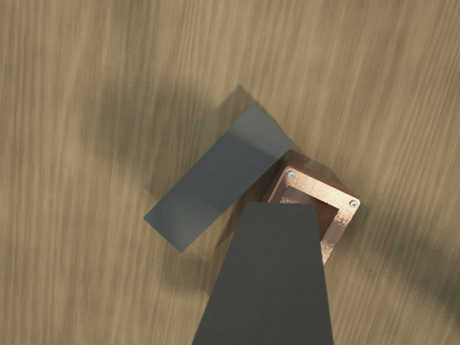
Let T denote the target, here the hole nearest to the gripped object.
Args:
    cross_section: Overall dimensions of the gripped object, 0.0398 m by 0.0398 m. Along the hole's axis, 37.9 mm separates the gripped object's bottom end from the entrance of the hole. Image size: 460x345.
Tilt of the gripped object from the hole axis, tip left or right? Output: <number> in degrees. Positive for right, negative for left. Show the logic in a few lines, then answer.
Tip at (280, 233)
50 mm back along its center line: (274, 288)
If it were straight, that would be at (289, 277)
The difference has a component of 18.4 px left
At about 2.24 px/mm, that's 18.4 / 2.24 = 8.2 mm
Its back end leans asin(8.2 / 50) = 9° that way, so its tip points right
=> 9

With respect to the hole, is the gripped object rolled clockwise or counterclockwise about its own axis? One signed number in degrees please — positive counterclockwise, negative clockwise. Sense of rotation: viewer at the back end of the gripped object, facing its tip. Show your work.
Across its tip, its midline runs from (247, 231) to (314, 235)
Matched to the hole, that would run from (250, 218) to (310, 248)
So it's rolled about 27° counterclockwise
=> 27

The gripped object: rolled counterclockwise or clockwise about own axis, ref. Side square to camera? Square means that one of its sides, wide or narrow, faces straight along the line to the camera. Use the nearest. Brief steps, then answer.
Across its tip, its midline runs from (247, 231) to (314, 235)
Square to the camera, that would run from (247, 228) to (314, 237)
So it's rolled about 6° counterclockwise
=> Counterclockwise

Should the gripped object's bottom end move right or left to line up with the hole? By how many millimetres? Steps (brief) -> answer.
Tip at (280, 233), hole at (300, 221)
Gap along the axis ≈ 37.9 mm
Pushed straight in, it lands at (275, 212)
Its miss has a component of 21.2 px left
Scale that way ≈ 1.4 px/mm
Offset = 21.2 / 1.4 = 15.1 mm
=> Right, 15.1 mm

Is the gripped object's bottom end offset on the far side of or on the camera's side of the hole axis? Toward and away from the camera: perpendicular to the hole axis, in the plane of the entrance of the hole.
Camera's side

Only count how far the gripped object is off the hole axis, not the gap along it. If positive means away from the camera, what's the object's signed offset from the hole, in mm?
-11.4 mm

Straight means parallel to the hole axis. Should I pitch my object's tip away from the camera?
Yes.

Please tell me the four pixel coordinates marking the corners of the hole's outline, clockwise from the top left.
(288, 184), (339, 208), (312, 255), (263, 232)

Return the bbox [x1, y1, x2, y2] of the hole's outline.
[263, 184, 339, 255]

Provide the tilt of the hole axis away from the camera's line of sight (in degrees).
22°

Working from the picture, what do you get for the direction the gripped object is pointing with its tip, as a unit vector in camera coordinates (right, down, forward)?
[0.20, -0.31, 0.93]

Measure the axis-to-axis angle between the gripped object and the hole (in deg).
10°
